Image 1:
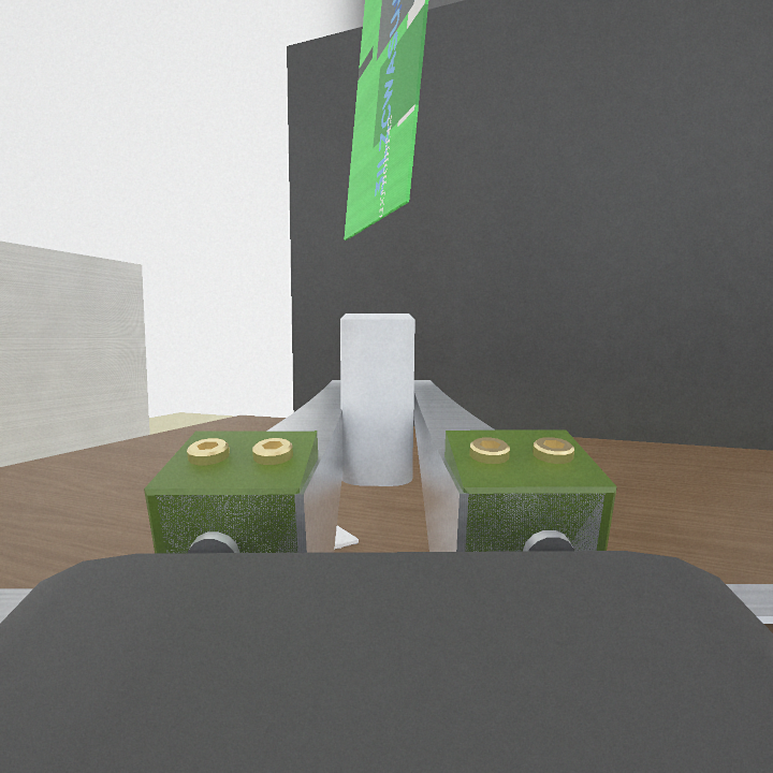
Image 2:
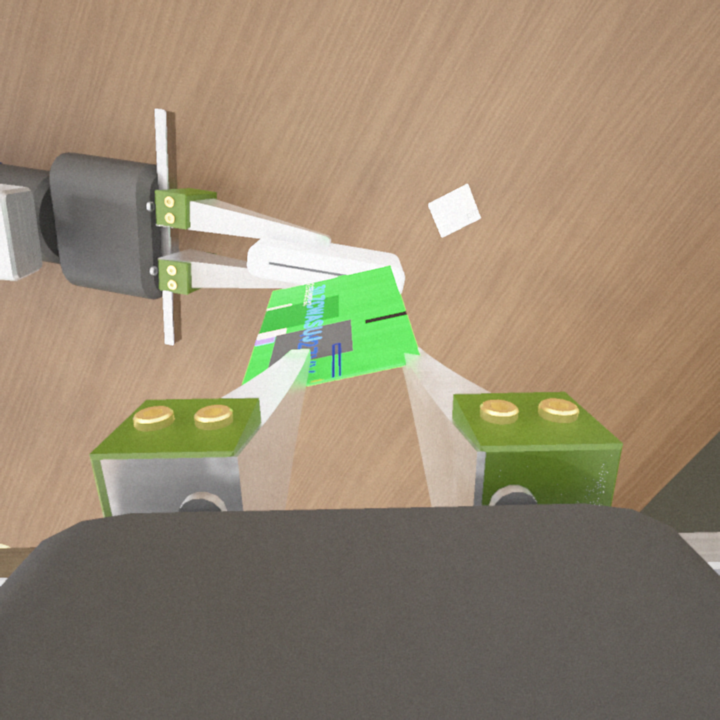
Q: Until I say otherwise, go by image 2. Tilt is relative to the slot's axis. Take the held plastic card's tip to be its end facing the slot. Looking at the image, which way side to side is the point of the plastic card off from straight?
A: Left
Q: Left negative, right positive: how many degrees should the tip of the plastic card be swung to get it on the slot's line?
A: 3°
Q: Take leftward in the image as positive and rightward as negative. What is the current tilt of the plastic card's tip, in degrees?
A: 3°
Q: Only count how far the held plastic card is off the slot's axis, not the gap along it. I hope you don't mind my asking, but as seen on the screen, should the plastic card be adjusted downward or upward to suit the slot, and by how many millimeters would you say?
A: Downward, 3 mm
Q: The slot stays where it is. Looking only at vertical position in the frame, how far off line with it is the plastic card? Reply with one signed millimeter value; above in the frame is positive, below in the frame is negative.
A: +3 mm
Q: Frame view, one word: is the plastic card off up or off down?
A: up
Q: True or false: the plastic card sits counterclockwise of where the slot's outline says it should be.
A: True.
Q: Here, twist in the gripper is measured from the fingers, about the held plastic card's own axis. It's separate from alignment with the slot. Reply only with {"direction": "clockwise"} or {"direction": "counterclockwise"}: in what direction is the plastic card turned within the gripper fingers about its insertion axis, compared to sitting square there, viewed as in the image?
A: {"direction": "counterclockwise"}
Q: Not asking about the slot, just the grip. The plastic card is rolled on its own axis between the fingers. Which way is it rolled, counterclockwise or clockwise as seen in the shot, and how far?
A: Counterclockwise, 12°
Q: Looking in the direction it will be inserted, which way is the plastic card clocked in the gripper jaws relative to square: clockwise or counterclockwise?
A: Counterclockwise
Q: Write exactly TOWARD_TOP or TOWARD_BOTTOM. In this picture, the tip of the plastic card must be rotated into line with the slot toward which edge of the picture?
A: TOWARD_BOTTOM
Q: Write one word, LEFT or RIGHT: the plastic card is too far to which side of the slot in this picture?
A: RIGHT
